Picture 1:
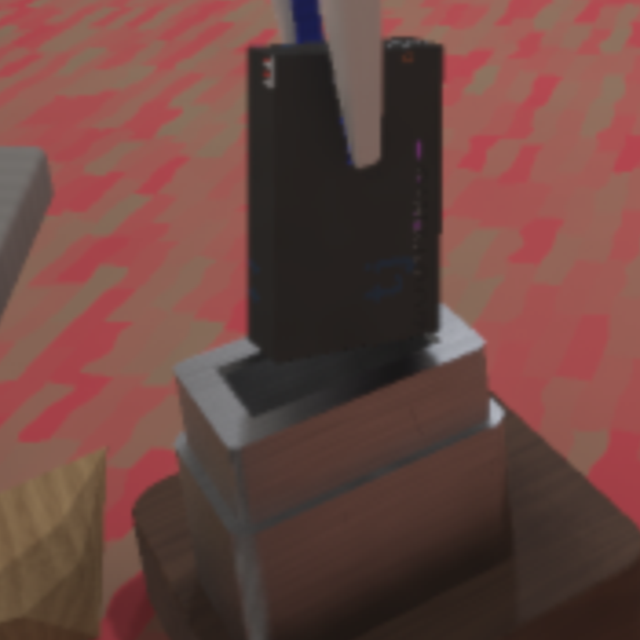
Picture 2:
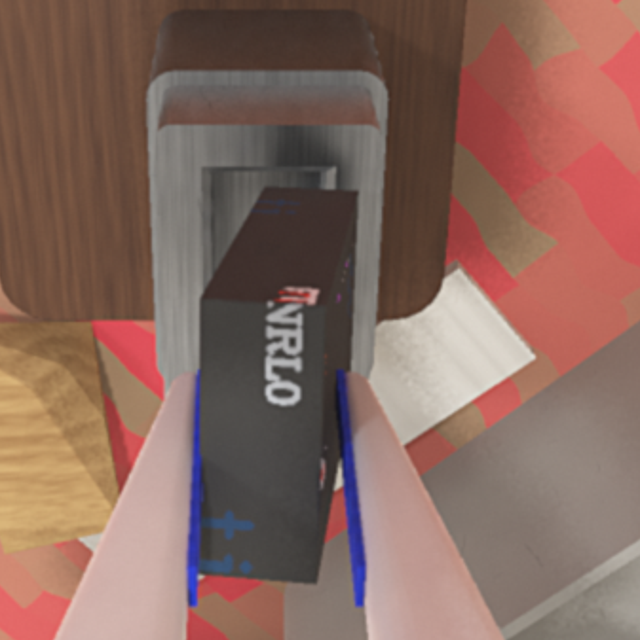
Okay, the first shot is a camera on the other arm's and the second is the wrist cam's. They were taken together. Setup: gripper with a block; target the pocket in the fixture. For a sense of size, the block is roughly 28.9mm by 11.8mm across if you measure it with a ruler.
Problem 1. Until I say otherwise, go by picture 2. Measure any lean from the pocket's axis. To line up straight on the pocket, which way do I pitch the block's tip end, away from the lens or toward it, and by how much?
Toward the lens, 12°
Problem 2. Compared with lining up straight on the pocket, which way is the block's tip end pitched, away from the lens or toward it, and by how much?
Away from the lens, 12°
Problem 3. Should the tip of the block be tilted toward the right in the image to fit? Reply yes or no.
no
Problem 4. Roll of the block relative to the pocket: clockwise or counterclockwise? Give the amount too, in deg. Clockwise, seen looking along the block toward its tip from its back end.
0°
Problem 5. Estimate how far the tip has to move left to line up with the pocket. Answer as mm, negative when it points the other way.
5
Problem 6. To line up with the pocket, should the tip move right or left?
left
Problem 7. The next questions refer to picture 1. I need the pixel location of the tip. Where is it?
(345, 336)
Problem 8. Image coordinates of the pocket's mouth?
(329, 354)
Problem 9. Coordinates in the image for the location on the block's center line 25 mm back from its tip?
(346, 186)
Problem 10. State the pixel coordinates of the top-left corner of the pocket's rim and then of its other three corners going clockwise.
(222, 369), (394, 303), (434, 340), (256, 412)
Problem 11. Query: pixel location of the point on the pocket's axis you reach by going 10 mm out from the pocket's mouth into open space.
(322, 302)
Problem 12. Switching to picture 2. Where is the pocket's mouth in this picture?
(267, 285)
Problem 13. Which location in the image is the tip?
(308, 298)
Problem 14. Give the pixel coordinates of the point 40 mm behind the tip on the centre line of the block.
(270, 415)
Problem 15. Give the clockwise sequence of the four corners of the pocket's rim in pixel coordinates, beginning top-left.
(210, 174), (326, 174), (320, 387), (213, 387)
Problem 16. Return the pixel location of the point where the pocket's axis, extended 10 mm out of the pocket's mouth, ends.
(268, 322)
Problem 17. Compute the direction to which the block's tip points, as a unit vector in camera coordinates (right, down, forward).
[0.14, -0.31, 0.94]
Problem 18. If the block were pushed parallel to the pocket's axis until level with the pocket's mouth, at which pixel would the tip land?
(306, 277)
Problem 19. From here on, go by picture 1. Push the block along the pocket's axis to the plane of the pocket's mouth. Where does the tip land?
(349, 366)
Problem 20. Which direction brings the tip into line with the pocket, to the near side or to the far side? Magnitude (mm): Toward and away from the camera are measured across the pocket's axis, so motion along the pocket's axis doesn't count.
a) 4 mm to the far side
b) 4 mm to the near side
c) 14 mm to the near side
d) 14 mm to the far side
a
